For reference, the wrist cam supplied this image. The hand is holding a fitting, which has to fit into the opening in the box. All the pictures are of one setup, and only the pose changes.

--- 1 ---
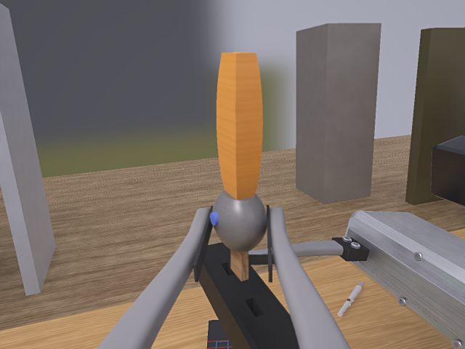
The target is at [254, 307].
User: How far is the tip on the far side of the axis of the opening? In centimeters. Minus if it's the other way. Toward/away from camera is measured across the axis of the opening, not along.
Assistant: +0.55

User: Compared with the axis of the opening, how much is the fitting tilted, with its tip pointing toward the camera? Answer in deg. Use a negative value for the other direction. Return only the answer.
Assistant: 0

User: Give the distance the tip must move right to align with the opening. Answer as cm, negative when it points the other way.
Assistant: +0.55

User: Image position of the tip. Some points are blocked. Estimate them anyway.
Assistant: [239, 274]

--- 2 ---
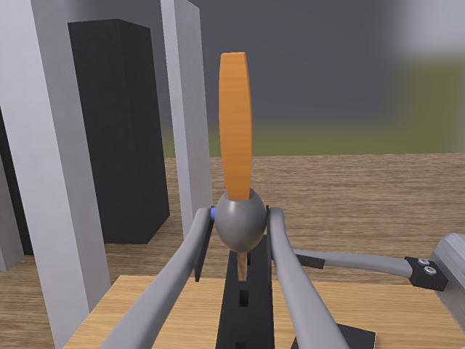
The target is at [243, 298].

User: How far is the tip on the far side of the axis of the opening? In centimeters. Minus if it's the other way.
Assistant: 0.00

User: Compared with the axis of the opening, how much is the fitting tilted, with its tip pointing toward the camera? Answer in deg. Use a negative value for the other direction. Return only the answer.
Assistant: 0

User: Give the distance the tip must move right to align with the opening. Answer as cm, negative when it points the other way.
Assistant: 0.00

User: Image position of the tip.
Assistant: [242, 273]

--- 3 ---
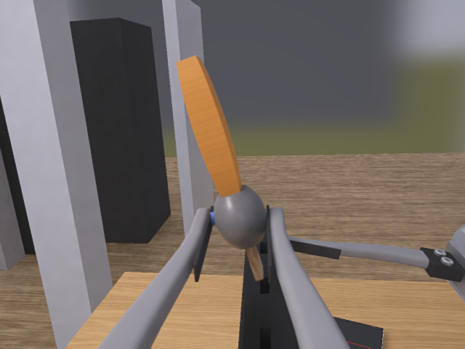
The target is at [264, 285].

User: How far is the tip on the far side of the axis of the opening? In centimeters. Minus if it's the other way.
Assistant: -0.35

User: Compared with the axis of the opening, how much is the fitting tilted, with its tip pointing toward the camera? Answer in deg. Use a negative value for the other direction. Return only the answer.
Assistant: +8

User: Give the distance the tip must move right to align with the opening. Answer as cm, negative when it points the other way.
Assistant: +0.18

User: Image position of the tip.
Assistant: [259, 274]

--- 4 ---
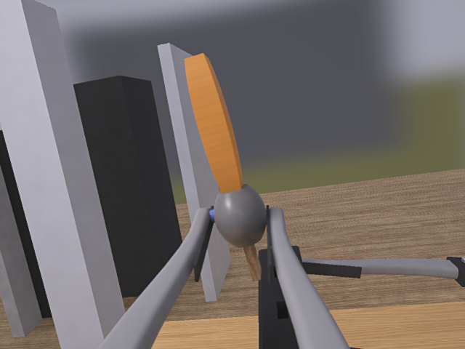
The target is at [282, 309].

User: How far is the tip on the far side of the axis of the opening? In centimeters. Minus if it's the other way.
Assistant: +0.64

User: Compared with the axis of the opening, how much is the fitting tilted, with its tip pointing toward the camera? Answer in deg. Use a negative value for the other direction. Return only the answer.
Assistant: +7

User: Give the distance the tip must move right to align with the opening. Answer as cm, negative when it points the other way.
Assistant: +0.68

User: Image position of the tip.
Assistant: [257, 275]

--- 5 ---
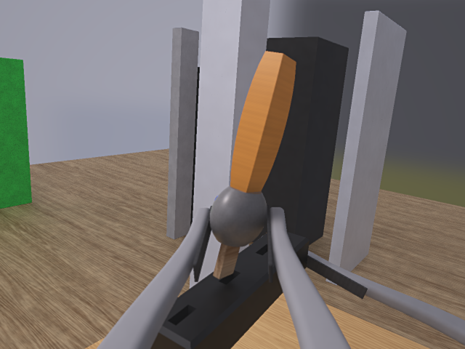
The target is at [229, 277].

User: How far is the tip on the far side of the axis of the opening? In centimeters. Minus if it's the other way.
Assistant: -0.36

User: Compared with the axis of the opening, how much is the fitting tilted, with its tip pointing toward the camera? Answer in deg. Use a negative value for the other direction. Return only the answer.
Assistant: +8

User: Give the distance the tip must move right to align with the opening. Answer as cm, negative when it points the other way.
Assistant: +0.25

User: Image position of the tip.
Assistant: [223, 274]

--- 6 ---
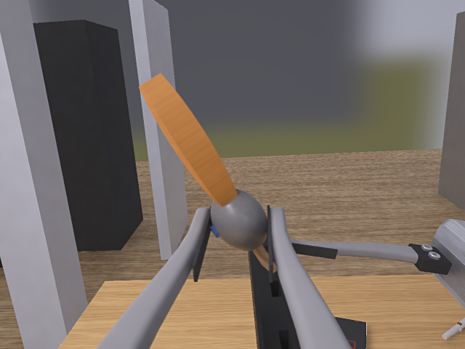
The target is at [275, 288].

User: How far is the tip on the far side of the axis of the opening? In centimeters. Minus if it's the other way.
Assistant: -0.23

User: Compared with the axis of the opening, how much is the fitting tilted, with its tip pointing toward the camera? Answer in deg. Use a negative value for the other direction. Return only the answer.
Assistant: -4

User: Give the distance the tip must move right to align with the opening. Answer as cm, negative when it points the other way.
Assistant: +0.20

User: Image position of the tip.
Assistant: [269, 267]
